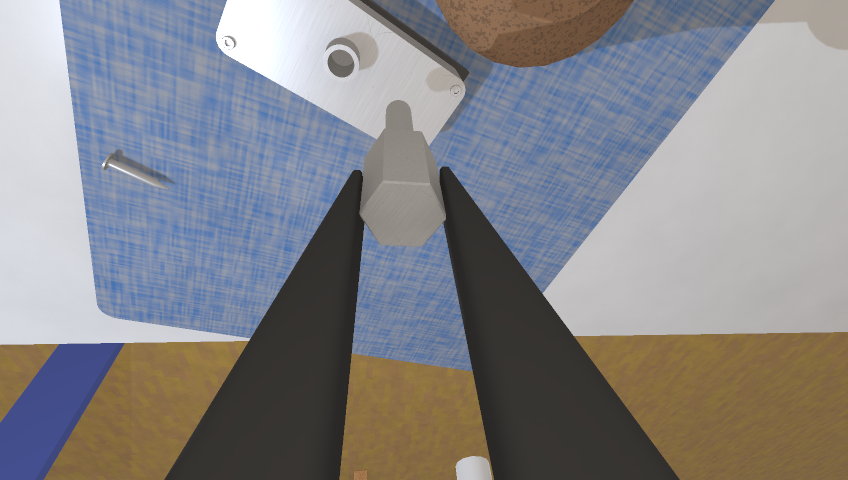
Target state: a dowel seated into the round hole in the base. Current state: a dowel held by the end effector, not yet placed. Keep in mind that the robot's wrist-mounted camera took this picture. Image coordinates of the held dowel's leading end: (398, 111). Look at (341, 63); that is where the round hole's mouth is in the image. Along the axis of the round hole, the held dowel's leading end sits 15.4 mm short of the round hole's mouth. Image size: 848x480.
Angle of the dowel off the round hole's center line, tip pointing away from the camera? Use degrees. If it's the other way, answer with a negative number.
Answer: 0
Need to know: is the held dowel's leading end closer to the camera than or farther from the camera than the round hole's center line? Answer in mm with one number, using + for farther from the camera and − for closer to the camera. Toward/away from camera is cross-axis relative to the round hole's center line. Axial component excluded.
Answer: +13.6
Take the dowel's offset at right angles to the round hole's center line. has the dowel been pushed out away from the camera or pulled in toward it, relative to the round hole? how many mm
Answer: pushed out away from the camera, 13.6 mm
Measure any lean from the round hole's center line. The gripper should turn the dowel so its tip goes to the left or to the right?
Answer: So the tip goes to the left.
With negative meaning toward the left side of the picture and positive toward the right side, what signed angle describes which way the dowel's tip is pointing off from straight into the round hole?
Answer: +2°
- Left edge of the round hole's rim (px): (327, 62)
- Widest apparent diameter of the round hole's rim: 29 px
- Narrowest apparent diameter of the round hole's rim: 26 px
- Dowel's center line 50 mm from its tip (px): (401, 165)
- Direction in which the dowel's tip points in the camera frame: [-0.07, -0.61, 0.79]
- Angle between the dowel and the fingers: 1 degree
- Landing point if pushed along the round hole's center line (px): (396, 99)
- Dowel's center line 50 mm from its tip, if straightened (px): (406, 166)
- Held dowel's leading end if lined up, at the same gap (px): (338, 74)
